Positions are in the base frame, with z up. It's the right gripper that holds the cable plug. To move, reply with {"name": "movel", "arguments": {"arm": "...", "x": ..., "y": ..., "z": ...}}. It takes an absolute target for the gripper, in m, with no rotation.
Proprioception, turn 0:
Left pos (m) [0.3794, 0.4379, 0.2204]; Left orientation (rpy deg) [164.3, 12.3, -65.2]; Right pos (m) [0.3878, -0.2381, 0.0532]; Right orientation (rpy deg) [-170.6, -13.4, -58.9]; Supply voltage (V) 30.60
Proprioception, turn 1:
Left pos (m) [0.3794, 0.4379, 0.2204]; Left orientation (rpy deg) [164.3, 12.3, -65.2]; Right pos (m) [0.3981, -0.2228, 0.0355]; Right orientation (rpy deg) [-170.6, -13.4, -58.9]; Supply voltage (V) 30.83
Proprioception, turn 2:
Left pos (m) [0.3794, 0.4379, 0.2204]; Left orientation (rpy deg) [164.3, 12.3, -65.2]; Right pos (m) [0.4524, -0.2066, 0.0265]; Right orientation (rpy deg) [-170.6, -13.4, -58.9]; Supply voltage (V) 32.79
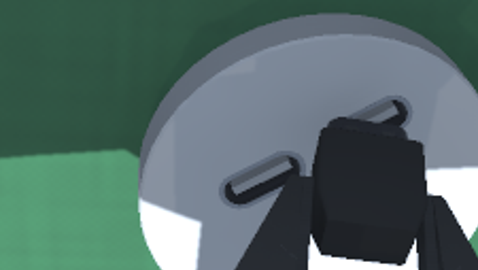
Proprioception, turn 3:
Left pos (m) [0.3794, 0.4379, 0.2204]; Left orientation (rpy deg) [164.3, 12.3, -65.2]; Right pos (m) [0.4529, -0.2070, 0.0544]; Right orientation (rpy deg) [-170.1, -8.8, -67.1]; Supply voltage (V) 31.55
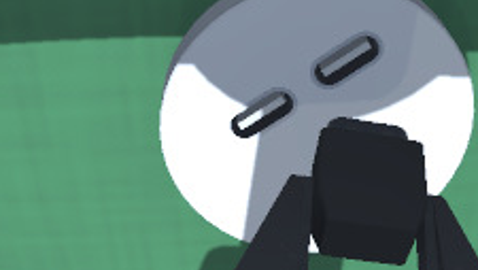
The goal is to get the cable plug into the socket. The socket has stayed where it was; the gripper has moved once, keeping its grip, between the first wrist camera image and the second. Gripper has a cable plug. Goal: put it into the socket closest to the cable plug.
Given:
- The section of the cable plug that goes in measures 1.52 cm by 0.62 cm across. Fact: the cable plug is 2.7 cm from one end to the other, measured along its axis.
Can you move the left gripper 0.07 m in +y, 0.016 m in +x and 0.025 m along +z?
{"name": "movel", "arguments": {"arm": "left", "x": 0.3954, "y": 0.5079, "z": 0.2454}}
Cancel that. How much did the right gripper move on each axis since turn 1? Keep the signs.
[0.0548, 0.0158, 0.0189]
